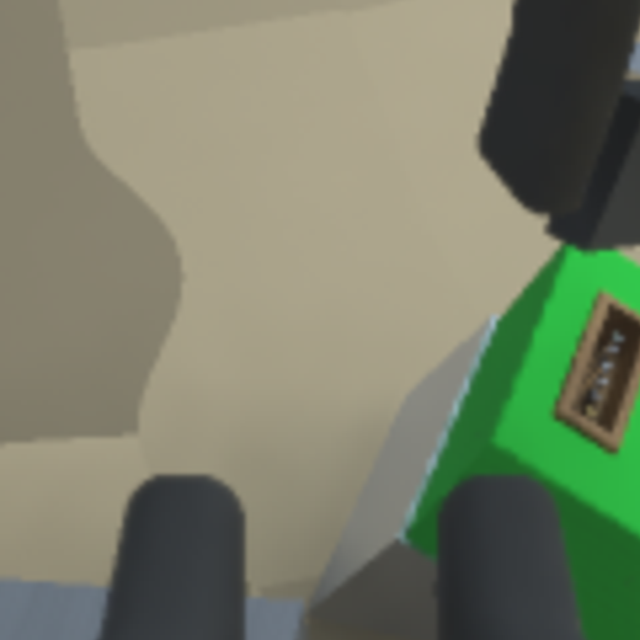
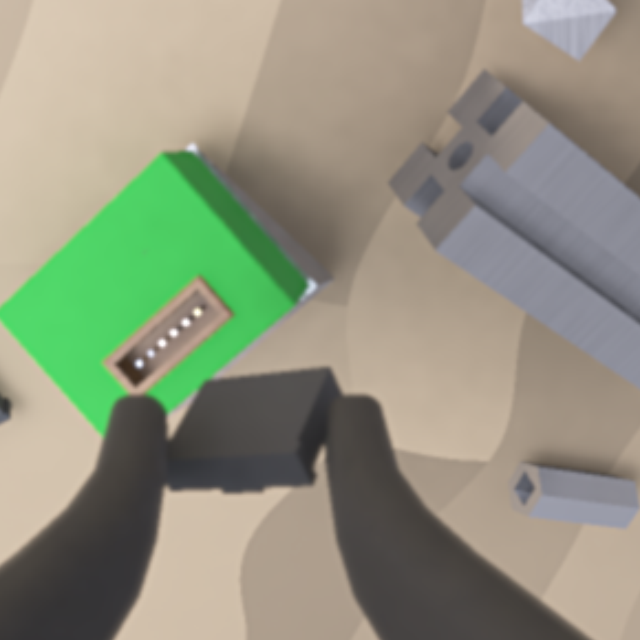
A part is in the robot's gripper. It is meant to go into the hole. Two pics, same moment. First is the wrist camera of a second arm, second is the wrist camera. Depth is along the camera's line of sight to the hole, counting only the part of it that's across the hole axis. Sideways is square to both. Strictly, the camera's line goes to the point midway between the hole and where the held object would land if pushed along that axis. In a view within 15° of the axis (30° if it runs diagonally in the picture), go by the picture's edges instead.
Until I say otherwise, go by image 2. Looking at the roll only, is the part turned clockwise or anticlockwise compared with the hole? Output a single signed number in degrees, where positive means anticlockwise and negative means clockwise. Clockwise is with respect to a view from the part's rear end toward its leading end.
-25
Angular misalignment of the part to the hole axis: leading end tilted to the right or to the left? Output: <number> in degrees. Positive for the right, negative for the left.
+11
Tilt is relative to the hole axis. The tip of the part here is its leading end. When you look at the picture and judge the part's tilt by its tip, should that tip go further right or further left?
The tip should go further left.
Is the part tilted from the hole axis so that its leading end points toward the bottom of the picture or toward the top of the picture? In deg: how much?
Up, 27°
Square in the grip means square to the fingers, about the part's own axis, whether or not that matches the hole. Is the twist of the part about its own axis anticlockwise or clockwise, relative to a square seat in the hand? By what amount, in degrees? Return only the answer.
Anticlockwise, 25°
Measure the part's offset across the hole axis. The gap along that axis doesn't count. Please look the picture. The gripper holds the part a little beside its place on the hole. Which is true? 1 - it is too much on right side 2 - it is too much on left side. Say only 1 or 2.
1
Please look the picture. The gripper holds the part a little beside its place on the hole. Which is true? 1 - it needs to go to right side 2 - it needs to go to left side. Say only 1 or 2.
2
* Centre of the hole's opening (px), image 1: [611, 366]
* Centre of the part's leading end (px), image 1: [603, 239]
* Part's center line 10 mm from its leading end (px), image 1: [638, 156]
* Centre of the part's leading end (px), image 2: [272, 386]
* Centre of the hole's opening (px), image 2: [165, 339]
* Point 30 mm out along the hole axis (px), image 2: [113, 381]
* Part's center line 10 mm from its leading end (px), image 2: [248, 433]
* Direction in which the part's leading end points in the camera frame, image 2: [0.35, -0.61, 0.72]
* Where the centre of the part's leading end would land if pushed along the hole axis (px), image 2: [300, 340]
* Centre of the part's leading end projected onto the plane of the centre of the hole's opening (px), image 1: [468, 395]
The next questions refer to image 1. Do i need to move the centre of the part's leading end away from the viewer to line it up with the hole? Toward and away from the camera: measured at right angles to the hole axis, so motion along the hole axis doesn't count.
Yes
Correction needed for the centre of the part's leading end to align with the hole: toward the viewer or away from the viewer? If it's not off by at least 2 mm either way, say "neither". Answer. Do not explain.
Away
